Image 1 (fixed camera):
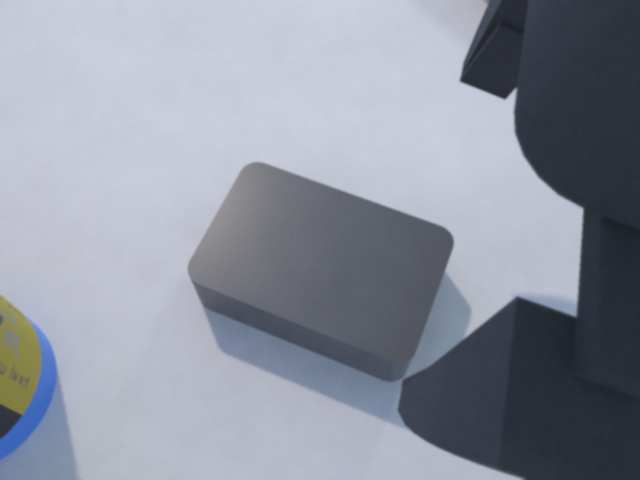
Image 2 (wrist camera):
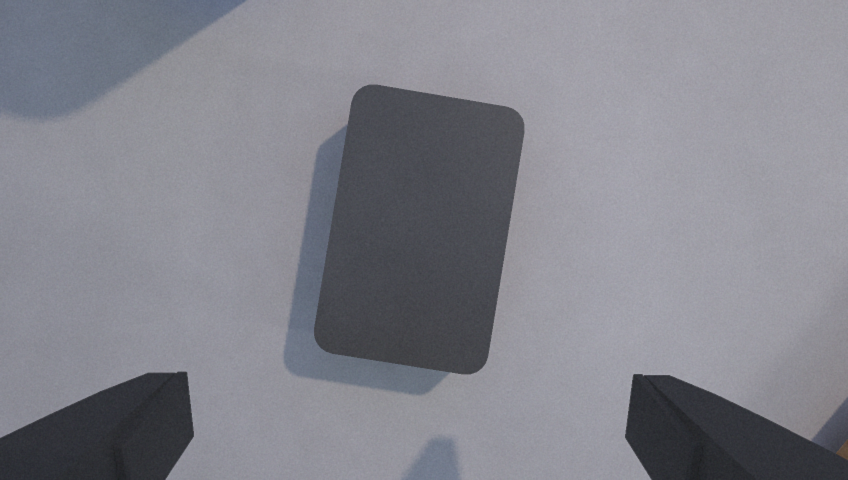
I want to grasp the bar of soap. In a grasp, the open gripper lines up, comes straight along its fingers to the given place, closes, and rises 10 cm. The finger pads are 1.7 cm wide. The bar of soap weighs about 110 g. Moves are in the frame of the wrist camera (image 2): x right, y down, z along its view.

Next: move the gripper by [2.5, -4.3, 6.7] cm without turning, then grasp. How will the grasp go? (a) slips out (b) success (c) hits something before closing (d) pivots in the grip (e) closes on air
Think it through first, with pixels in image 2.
Open fingertips: [342, 226] and [625, 229]
Their height above the table: 0.7 cm
Way in: a finger hits the bar of soap at [332, 265].
Answer: c

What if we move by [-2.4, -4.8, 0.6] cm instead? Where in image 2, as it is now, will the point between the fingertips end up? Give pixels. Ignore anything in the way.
[316, 203]

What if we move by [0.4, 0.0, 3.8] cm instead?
[427, 367]

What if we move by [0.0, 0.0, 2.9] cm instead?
[414, 373]

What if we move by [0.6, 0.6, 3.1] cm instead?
[433, 390]

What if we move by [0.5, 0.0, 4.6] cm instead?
[429, 360]

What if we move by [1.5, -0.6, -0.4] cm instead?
[477, 383]

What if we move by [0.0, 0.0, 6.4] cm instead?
[415, 348]
